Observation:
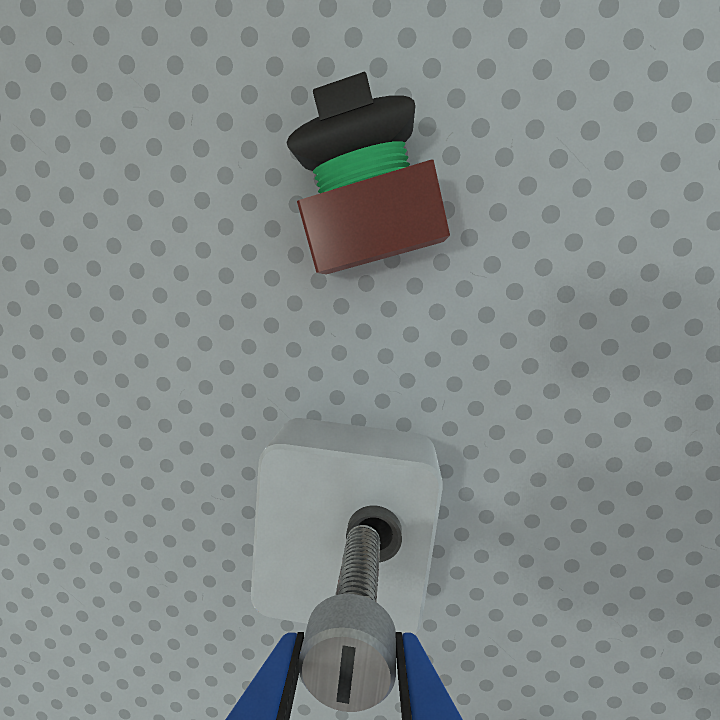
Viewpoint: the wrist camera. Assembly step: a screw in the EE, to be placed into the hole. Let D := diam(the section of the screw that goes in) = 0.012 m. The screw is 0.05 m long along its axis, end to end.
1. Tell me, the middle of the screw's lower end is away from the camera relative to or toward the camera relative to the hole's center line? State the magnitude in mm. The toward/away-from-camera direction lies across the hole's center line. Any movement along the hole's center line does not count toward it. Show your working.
Tip at (363, 539), hole at (373, 537)
Gap along the axis ≈ 4.6 mm
Pushed straight in, it lands at (364, 531)
Its miss has a component of 4.9 px toward the camera
Scale that way ≈ 2.49 px/mm
Offset = 4.9 / 2.49 = 2.0 mm
So: Toward, 2.0 mm
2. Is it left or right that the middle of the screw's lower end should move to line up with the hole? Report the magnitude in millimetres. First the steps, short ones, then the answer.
Tip at (363, 539), hole at (373, 537)
Gap along the axis ≈ 4.6 mm
Pushed straight in, it lands at (364, 531)
Its miss has a component of 9.8 px left
Scale that way ≈ 2.77 px/mm
Offset = 9.8 / 2.77 = 3.5 mm
So: Right, 3.5 mm
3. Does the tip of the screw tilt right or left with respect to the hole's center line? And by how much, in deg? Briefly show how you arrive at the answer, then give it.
Tip at (363, 539)
30 mm back along its center line: (354, 606)
If it were straight, that would be at (354, 606)
The difference has a component of 0.0 px left
At about 3.62 px/mm, that's 0.0 / 3.62 = 0.0 mm
Its rear end leans asin(0.0 / 30) = 0° that way
So: 0°
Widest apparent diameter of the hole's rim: 38 px
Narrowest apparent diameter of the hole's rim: 33 px
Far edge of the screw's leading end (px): (362, 553)
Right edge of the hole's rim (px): (392, 540)
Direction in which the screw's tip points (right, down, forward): [0.09, -0.18, 0.98]
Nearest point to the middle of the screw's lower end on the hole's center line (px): (373, 545)
